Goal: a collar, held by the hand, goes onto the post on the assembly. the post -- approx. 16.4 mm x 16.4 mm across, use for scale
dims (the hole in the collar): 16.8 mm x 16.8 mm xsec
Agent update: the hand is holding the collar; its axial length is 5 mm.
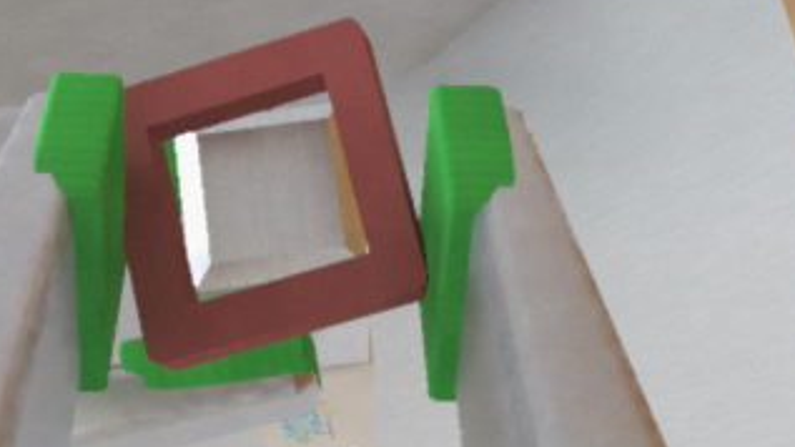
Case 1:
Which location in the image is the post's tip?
[268, 189]
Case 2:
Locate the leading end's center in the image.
[269, 201]
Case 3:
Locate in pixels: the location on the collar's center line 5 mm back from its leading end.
[254, 188]
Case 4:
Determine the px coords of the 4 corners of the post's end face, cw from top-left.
[195, 135], [326, 117], [344, 246], [209, 264]
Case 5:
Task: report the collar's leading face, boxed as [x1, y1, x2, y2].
[111, 32, 439, 374]
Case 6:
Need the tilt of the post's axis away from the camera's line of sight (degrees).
15
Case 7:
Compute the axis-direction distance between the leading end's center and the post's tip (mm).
3
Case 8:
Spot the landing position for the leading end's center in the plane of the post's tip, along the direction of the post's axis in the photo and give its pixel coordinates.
[270, 208]
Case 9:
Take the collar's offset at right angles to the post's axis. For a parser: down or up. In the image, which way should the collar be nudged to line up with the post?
up
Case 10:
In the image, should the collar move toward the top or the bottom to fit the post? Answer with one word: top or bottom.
top
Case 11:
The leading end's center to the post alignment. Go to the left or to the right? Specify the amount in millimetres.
0 mm
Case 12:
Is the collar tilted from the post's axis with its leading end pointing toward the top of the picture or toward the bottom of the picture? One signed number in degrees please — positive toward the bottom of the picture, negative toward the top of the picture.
-2
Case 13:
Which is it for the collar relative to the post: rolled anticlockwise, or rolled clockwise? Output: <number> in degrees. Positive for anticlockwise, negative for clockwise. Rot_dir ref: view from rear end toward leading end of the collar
+6
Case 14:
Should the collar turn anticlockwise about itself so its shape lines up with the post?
no
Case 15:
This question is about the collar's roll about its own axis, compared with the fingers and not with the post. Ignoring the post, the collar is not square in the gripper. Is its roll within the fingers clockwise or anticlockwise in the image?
Anticlockwise
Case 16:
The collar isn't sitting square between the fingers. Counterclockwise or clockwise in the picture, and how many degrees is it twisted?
Counterclockwise, 15°
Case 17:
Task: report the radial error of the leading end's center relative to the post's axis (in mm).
2
